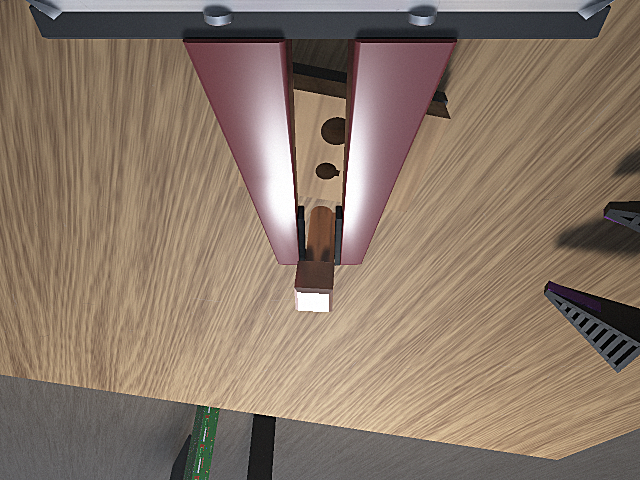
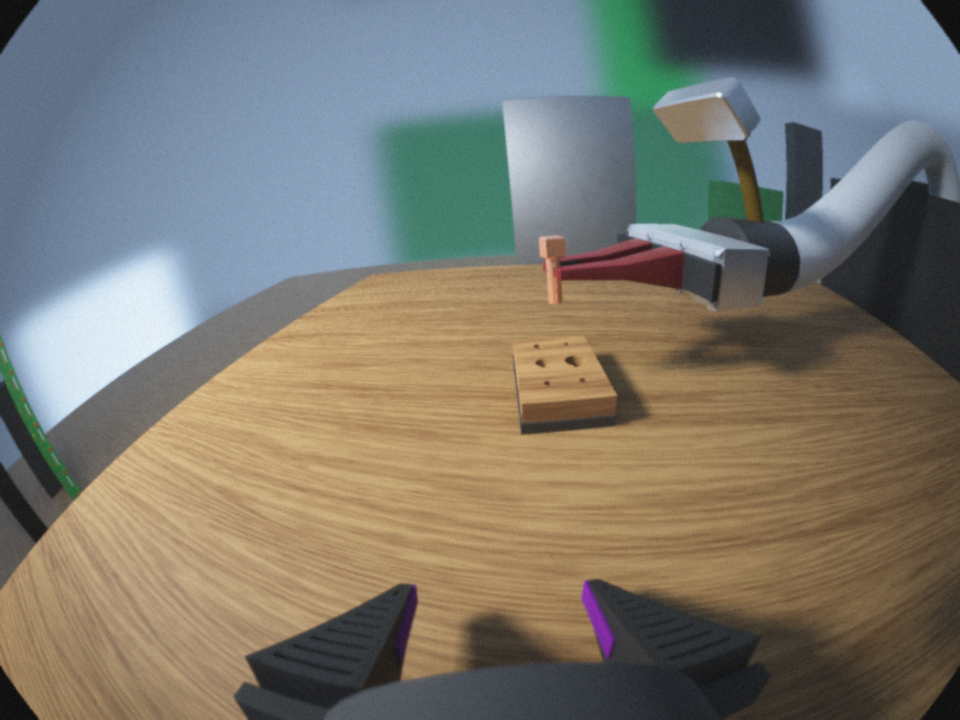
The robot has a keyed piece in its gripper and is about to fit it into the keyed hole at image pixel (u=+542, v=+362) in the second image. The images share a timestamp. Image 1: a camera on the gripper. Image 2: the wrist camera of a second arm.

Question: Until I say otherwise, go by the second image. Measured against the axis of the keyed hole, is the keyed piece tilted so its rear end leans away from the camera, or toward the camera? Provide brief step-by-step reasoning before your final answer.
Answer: If it were straight, the keyed piece would be seen about 71° from end-on
It's seen about 75° from end-on
Its rear end leans 75 - 71 = 4° away from the camera, so its tip points toward the camera
Answer: away
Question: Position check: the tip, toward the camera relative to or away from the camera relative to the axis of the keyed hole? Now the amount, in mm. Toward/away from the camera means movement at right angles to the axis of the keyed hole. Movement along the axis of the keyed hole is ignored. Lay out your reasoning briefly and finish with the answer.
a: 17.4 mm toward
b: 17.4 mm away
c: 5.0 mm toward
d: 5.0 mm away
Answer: The second image: tip at (555, 301), keyed hole at (542, 362)
The first image: tip at (321, 214), keyed hole at (326, 171)
Let g be the gap along the axis, d the offset away from the second image's camera, and s the offset to the right in the second image
s ≈ 8.2 mm
In the second image it looks 34.1 mm out along the axis: 0.88 g + 0.47 d - 0.01 s = 34.1
In the first image it looks -1.7 mm across the axis (right is positive): -0.93 d + 0.36 s = -1.7
Solving: g = 36.2 mm, d = 5.0 mm
Answer: d
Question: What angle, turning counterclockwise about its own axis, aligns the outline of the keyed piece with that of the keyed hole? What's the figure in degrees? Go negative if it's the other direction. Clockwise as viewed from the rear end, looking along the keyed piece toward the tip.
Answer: -12
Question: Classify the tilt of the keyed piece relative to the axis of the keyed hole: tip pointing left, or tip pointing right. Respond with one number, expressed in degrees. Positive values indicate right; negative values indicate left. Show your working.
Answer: Tip at (555, 301)
30 mm back along its center line: (552, 249)
If it were straight, that would be at (554, 249)
The difference has a component of 1.5 px left
At about 1.84 px/mm, that's 1.5 / 1.84 = 0.8 mm
Its rear end leans asin(0.8 / 30) = 2° that way, so its tip points right
Answer: 2
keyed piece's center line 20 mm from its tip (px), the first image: (317, 258)
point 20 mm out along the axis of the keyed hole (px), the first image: (326, 203)
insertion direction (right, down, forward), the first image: [0.00, -0.73, 0.68]
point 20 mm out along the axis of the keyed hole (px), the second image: (541, 331)
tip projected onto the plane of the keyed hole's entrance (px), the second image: (556, 358)
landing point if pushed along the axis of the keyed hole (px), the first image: (321, 152)
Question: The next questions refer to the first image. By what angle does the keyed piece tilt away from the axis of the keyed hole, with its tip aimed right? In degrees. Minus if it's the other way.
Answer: 4
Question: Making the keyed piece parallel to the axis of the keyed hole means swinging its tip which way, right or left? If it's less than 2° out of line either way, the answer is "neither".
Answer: left
